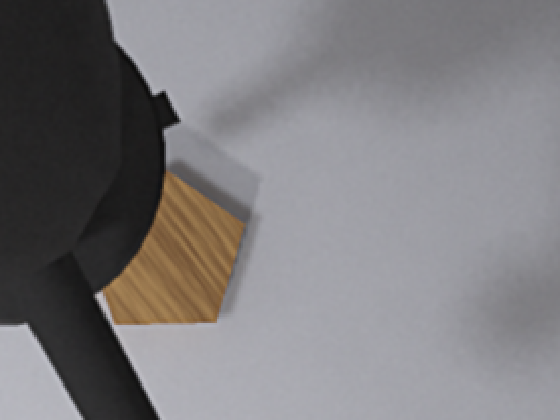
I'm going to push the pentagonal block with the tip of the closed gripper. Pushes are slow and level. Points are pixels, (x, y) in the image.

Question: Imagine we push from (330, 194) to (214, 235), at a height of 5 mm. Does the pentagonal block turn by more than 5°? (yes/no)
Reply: no
